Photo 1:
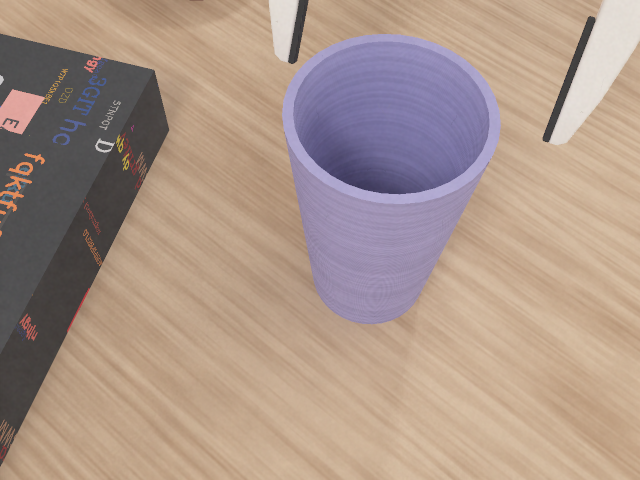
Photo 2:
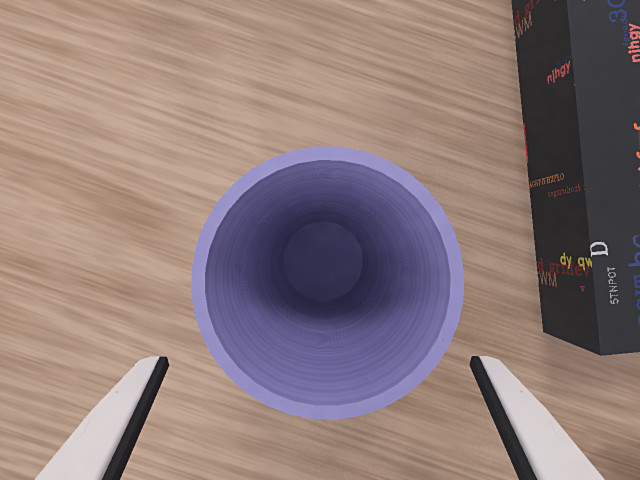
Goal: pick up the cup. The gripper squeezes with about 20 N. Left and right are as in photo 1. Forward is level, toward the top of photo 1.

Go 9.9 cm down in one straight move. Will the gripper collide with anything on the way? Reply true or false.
true
